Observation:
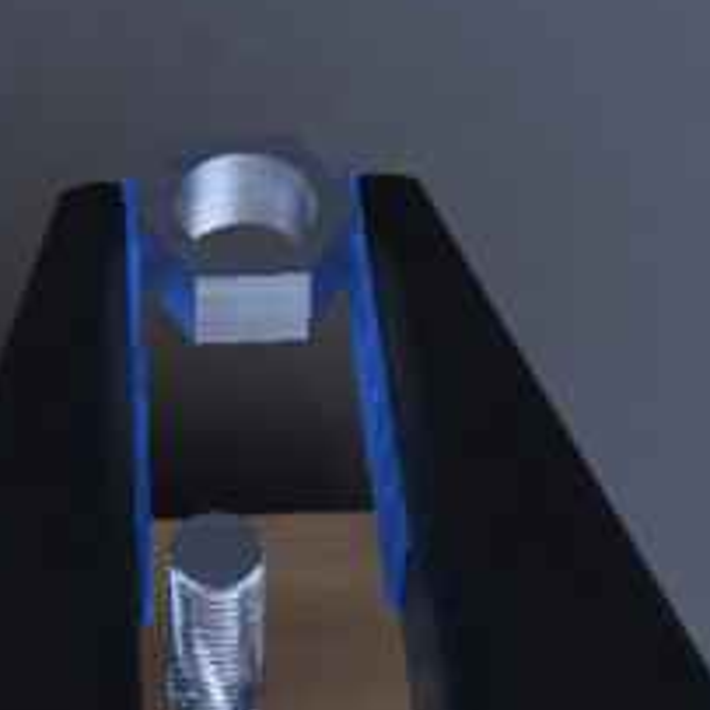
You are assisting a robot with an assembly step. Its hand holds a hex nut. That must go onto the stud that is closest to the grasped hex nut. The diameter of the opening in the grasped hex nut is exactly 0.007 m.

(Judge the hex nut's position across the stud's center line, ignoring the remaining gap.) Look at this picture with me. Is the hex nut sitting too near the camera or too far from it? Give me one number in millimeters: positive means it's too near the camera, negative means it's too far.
+1.7 mm
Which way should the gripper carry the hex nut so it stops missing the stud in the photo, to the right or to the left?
It should carry it to the left.
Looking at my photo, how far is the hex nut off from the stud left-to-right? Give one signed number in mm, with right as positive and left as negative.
+1.3 mm
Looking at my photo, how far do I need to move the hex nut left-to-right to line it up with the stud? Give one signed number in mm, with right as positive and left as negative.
-1.3 mm
